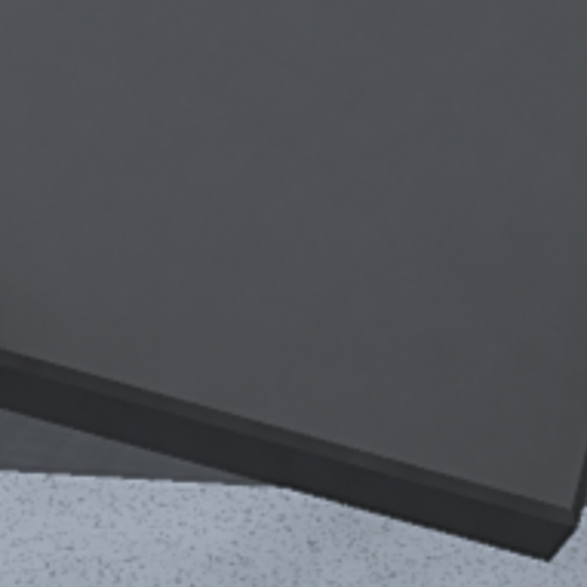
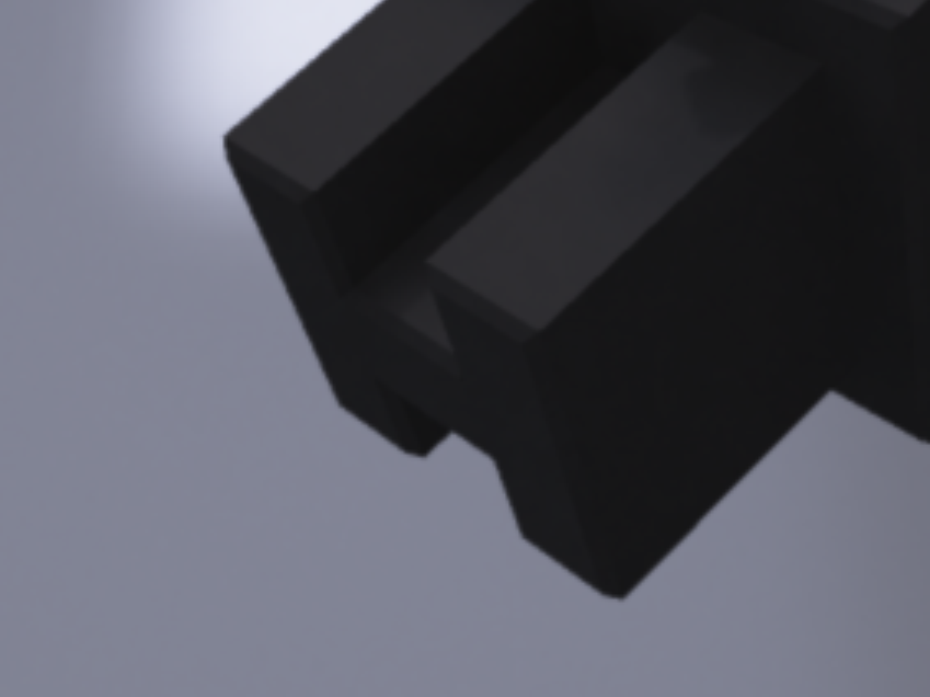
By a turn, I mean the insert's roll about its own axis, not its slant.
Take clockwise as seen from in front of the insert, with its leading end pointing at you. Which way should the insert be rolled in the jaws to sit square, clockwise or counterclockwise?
Clockwise

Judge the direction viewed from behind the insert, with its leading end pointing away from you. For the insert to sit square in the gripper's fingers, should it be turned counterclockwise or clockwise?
Counterclockwise

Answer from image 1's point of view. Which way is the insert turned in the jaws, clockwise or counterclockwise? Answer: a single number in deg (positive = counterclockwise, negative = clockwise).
-13.9

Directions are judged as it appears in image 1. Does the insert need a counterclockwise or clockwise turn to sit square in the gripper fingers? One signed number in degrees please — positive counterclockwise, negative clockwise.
13.9
